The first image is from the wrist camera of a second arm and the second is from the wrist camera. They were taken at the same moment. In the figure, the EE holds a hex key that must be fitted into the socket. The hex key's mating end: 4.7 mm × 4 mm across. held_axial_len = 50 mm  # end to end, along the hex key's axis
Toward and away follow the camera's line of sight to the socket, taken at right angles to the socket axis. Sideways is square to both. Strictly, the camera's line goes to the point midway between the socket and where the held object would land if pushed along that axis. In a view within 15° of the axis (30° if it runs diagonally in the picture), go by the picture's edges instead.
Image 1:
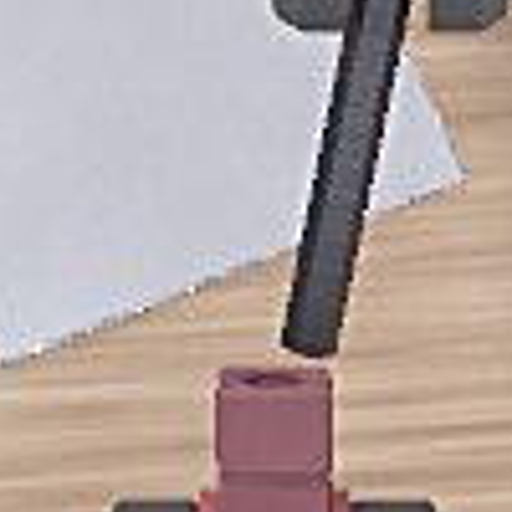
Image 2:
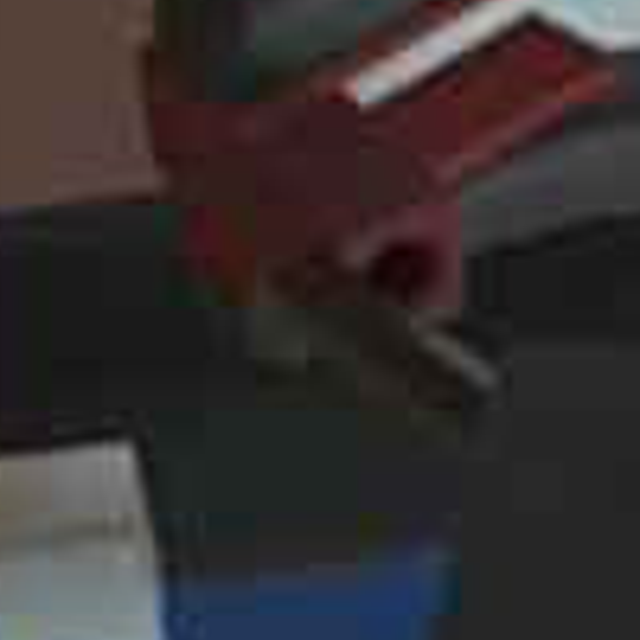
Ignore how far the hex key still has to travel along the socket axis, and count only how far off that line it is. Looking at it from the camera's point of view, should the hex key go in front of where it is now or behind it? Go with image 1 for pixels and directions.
front

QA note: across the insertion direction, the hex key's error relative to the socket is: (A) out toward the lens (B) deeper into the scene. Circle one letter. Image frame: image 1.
B

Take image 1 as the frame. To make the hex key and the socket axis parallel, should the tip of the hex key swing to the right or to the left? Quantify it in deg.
Right, 11 degrees
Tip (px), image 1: x=307, y=352
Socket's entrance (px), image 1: x=274, y=377
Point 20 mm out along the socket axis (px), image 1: x=274, y=118
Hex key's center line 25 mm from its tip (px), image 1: x=371, y=44
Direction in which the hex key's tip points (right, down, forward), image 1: [-0.20, 0.95, 0.25]
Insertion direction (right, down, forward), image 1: [0.00, 0.96, 0.26]
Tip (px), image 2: x=304, y=287
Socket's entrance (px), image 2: x=400, y=280
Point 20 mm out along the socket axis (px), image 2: x=605, y=480
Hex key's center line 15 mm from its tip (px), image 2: x=445, y=392
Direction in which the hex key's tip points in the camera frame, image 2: [-0.49, -0.40, 0.78]
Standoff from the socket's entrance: 0.5 mm
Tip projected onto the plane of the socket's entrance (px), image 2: x=299, y=283
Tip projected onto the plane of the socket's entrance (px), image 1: x=307, y=358
